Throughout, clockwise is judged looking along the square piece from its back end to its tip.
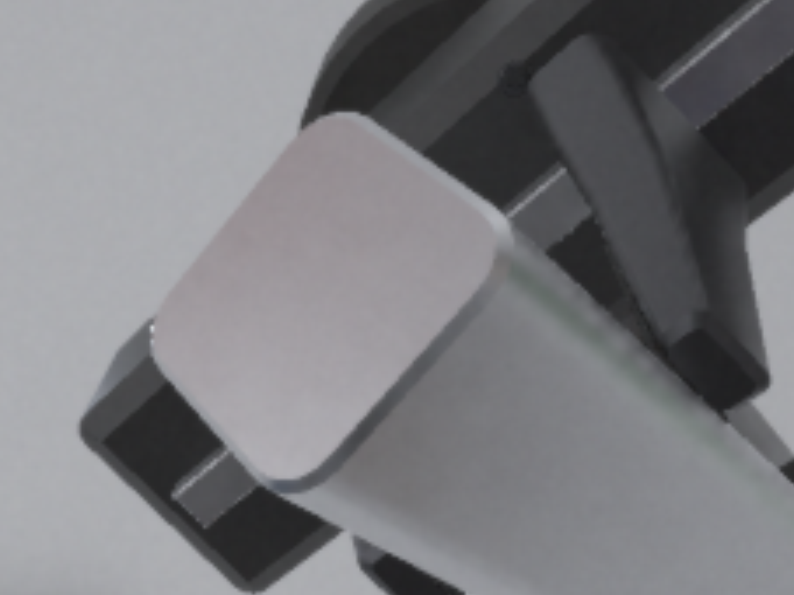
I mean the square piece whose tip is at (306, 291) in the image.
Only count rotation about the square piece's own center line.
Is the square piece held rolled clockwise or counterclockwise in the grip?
Clockwise
